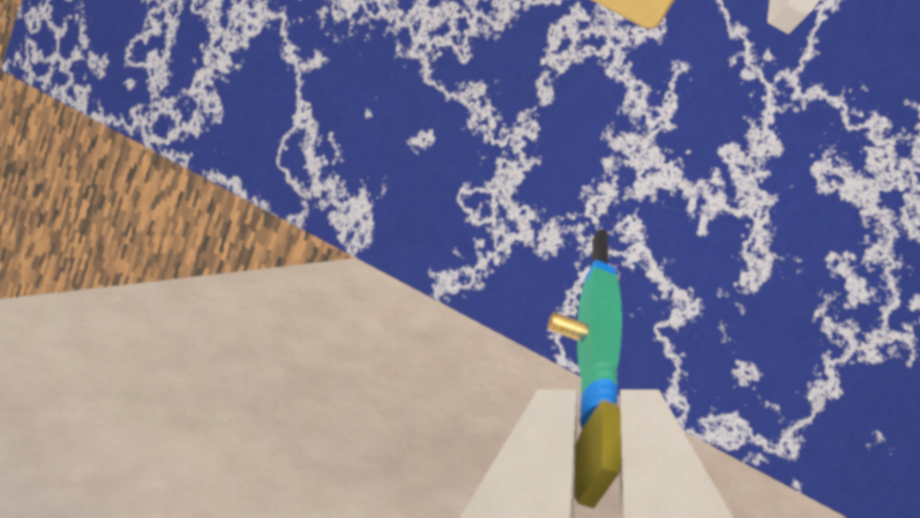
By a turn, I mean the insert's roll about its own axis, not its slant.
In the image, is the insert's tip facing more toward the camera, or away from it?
Away
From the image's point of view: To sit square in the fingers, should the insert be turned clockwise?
No
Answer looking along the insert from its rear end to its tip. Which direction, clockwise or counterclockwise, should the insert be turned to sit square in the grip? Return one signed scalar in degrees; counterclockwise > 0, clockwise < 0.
25
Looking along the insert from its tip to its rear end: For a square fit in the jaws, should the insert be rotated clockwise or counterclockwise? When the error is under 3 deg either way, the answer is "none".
Clockwise
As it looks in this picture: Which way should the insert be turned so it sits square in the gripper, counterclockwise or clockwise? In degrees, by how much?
25 deg counterclockwise
